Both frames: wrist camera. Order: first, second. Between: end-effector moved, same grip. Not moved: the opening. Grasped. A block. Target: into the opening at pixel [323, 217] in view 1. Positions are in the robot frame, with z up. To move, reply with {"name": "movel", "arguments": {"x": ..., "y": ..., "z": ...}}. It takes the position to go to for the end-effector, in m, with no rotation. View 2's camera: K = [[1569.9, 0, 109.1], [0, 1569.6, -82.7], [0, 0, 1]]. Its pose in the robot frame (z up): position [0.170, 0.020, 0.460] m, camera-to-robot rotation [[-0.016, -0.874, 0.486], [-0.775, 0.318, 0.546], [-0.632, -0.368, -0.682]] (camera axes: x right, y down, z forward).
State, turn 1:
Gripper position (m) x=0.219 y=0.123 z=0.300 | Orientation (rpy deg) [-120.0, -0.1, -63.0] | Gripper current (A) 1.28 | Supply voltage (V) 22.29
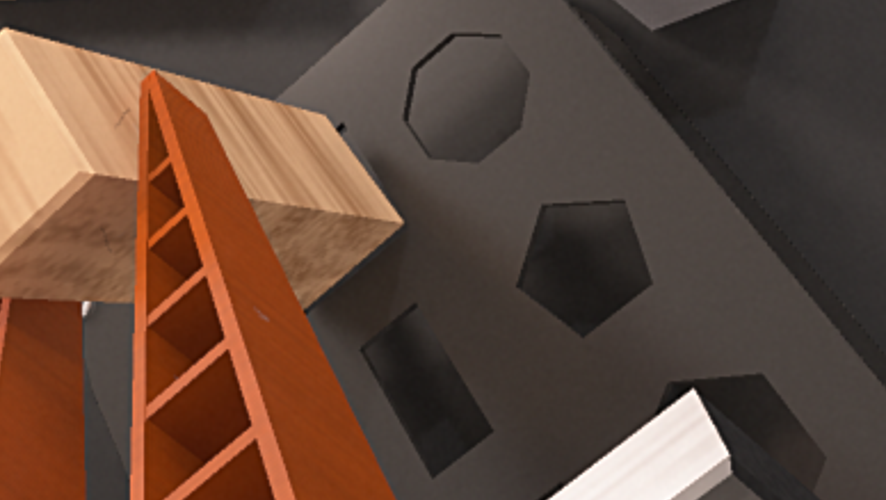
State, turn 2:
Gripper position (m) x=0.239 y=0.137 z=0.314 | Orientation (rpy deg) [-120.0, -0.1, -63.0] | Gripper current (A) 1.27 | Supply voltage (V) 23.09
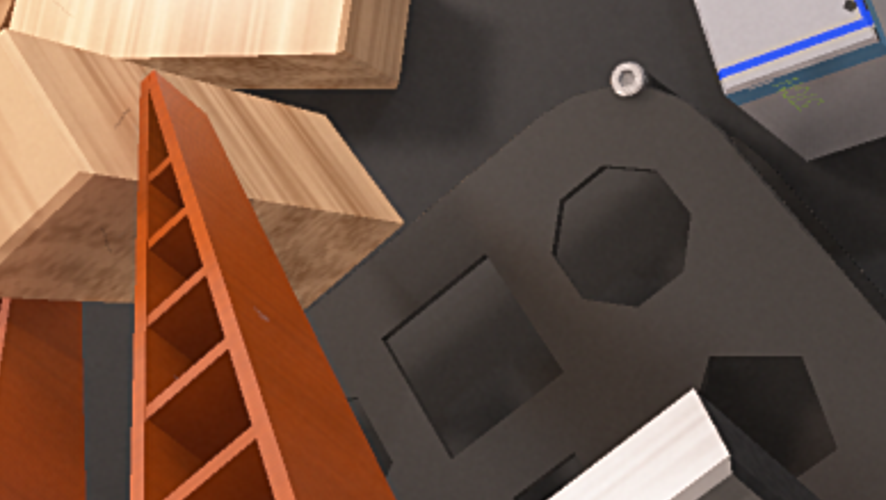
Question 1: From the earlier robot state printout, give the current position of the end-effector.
x=0.239 y=0.137 z=0.314
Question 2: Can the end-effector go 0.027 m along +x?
{"name": "movel", "arguments": {"x": 0.266, "y": 0.137, "z": 0.314}}
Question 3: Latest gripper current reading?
1.27 A
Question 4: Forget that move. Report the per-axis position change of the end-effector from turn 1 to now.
x=0.020 y=0.014 z=0.014
